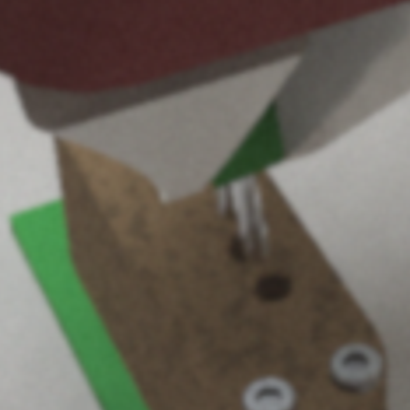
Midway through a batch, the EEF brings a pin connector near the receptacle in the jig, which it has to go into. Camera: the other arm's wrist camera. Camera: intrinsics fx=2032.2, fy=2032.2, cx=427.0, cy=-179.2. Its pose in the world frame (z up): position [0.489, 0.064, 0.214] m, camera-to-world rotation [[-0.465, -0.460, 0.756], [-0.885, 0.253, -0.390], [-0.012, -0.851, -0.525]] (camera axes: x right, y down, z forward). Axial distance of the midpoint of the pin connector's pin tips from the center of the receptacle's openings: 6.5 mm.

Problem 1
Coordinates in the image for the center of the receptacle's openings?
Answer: x=259, y=265
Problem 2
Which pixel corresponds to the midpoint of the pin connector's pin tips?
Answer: x=244, y=231
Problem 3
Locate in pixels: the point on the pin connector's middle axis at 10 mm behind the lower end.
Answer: x=232, y=172
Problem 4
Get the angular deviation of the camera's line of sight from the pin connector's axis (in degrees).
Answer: 47°
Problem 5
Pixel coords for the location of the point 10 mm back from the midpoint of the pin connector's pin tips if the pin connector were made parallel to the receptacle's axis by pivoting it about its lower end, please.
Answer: x=239, y=170
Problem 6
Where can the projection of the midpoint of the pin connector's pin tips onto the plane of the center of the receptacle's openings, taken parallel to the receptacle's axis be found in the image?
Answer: x=247, y=270
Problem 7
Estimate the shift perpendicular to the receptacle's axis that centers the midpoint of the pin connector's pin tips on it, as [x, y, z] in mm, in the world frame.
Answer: [0.0, -1.7, 0.0]
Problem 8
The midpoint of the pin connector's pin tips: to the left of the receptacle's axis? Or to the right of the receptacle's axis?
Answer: left
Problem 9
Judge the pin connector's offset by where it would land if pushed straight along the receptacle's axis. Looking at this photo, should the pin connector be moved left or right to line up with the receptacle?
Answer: It should be moved right.
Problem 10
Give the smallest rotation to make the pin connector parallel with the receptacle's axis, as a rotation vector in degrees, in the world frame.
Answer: [5, -1, 0]
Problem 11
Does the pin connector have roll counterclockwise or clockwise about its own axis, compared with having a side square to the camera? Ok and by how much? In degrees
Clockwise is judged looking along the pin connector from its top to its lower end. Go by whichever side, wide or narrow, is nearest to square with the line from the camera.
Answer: counterclockwise, 14°
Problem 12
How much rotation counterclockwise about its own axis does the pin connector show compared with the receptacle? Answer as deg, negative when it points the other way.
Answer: -1
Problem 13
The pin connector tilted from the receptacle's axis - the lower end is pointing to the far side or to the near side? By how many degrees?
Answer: far side, 1°
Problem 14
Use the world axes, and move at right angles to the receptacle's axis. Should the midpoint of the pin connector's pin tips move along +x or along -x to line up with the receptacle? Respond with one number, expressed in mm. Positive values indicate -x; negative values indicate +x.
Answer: 0.0
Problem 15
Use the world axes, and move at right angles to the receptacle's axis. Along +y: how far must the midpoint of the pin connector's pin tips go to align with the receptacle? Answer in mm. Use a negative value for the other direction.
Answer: -1.7
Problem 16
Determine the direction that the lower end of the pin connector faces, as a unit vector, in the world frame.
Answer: [-0.02, -0.09, -1.00]
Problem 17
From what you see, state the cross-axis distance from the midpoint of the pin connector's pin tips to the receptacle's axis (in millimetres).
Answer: 1.7 mm
